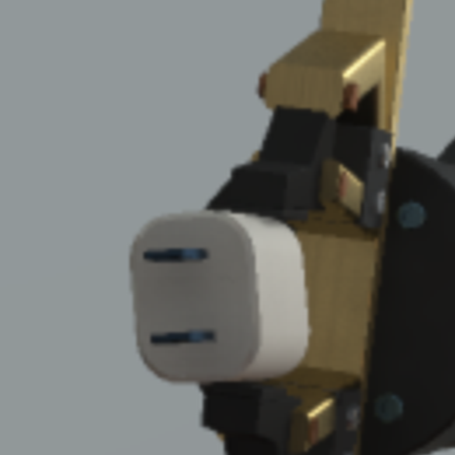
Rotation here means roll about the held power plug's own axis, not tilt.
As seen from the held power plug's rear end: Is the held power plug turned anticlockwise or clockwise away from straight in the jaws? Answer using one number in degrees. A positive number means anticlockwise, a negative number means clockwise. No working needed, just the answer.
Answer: -12.4
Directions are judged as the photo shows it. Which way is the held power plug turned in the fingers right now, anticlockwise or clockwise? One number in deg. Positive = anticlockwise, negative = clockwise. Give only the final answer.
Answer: +12.4
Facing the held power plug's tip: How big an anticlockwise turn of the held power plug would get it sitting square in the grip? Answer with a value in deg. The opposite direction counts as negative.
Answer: -12.4
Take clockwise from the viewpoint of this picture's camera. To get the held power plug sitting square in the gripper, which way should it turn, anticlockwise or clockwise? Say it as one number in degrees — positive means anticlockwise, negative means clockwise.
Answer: -12.4
